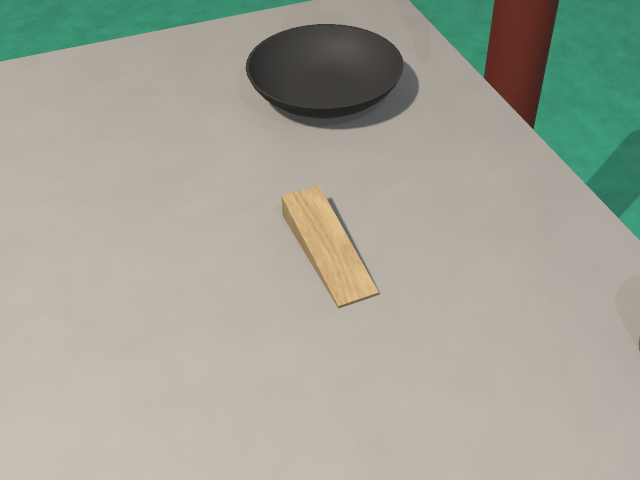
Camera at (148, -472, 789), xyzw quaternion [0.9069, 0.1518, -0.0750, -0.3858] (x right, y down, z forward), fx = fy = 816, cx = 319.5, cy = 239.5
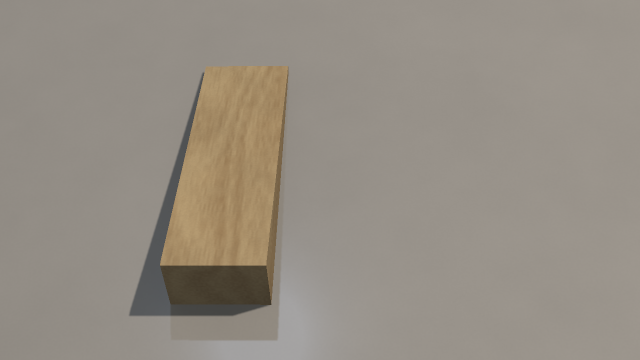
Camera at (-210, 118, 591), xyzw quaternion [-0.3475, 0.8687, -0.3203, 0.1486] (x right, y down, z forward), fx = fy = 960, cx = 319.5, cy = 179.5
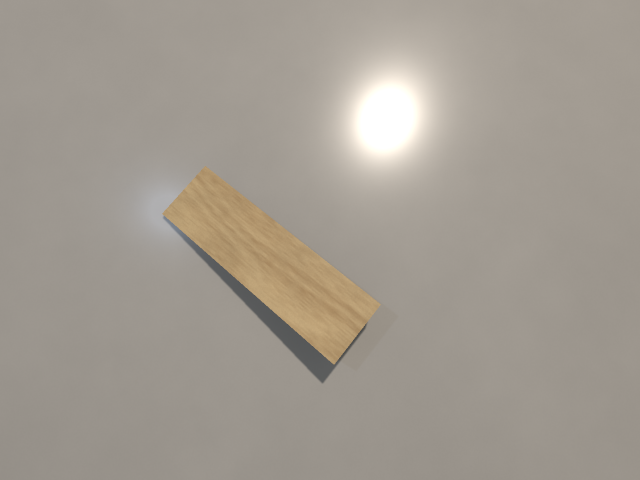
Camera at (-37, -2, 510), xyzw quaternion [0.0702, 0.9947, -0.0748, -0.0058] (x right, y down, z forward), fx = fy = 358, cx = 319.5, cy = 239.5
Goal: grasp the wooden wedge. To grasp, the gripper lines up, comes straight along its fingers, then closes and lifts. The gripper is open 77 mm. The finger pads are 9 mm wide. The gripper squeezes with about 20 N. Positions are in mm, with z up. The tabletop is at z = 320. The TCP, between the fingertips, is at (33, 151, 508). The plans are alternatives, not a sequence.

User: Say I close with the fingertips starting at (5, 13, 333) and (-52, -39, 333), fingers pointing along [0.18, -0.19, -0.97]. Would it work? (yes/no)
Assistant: yes

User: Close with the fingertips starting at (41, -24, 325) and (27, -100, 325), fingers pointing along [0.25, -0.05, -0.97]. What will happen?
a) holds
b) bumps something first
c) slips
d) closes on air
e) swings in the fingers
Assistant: c

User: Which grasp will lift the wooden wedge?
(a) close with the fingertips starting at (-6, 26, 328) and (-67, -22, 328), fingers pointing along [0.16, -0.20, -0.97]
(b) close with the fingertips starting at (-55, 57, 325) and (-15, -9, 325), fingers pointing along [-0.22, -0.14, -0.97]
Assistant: (a)

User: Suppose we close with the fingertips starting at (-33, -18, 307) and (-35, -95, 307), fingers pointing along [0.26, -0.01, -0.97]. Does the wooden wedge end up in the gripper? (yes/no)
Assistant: no

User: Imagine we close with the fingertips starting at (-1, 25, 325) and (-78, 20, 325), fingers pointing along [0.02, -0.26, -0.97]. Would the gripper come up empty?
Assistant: Yes

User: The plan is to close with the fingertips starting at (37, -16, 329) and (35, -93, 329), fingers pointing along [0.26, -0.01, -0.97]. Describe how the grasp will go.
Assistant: A finger catches its edge, and pushes it aside.

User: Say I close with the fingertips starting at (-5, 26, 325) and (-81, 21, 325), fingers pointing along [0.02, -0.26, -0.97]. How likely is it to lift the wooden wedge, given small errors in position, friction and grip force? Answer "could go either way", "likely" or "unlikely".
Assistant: unlikely

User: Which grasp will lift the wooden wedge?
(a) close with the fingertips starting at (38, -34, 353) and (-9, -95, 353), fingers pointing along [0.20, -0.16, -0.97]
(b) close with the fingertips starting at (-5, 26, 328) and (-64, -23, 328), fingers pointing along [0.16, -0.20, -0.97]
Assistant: (b)

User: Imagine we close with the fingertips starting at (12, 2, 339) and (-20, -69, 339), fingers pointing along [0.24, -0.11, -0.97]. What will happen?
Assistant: The fingers miss it, and close on air.
